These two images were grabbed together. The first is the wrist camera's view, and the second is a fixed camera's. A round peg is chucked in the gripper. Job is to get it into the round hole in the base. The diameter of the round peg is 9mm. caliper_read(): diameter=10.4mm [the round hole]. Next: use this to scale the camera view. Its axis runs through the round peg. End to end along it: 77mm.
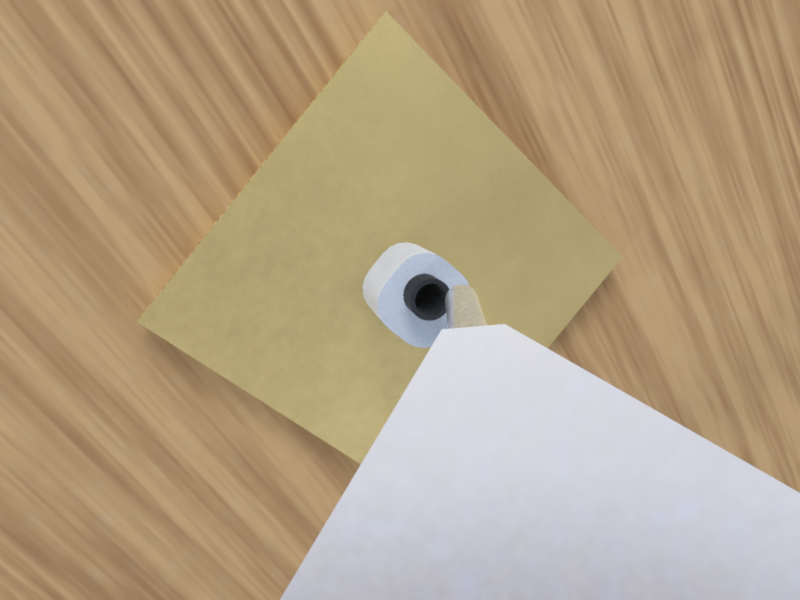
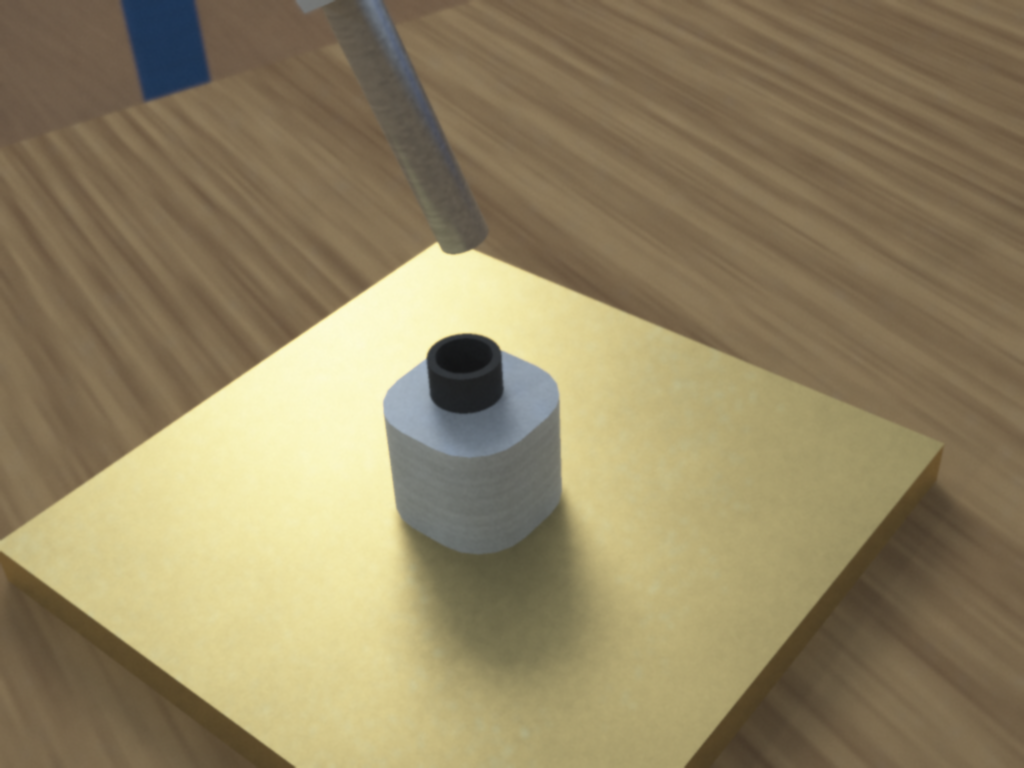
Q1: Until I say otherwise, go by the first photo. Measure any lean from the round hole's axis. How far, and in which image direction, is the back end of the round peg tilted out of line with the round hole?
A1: 18° to the left

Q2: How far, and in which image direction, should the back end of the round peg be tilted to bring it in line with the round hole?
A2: 18° to the right

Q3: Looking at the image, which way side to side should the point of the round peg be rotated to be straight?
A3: Left

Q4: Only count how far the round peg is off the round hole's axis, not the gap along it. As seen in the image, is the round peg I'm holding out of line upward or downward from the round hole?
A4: upward

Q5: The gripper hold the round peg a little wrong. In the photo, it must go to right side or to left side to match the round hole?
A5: Left side
